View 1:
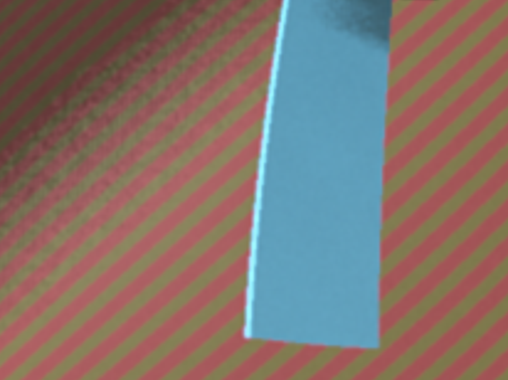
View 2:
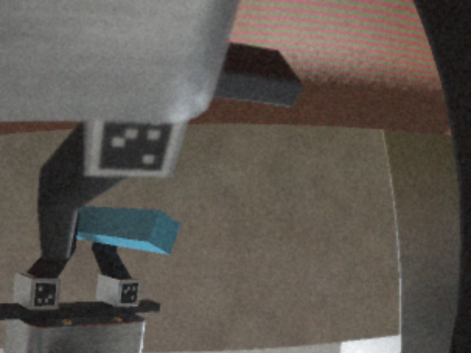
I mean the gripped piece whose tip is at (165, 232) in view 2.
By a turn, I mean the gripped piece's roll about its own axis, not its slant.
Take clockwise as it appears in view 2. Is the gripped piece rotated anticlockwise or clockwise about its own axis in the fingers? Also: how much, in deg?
Clockwise, 19.2°
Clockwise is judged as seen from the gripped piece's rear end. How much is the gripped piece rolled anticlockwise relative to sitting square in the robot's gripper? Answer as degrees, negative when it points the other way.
19.2
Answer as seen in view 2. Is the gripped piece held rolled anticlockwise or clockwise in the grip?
Clockwise
